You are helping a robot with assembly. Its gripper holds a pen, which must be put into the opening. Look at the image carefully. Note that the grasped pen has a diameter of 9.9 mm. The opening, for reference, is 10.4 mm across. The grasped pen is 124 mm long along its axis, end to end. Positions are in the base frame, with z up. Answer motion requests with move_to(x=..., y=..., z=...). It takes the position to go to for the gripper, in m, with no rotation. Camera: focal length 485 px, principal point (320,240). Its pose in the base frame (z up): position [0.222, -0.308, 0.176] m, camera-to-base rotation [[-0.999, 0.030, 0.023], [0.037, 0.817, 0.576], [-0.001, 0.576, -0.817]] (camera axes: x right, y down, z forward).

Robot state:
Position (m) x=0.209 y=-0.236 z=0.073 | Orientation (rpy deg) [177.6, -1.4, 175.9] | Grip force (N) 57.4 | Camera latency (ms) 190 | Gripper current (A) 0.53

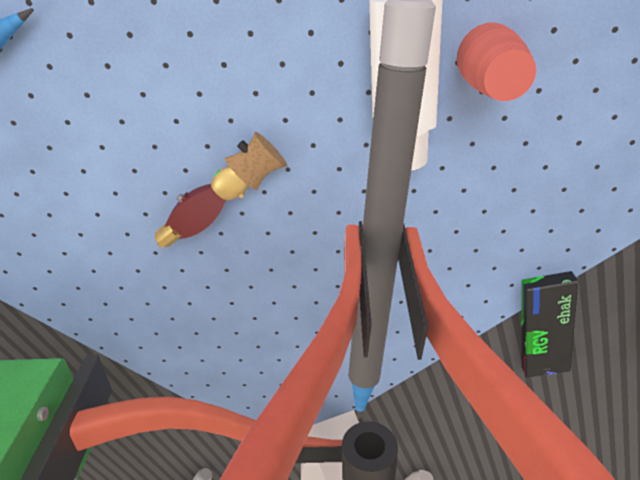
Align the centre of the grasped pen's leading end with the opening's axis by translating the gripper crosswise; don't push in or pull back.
move_to(x=0.205, y=-0.236, z=0.076)
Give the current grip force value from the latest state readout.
57.4 N
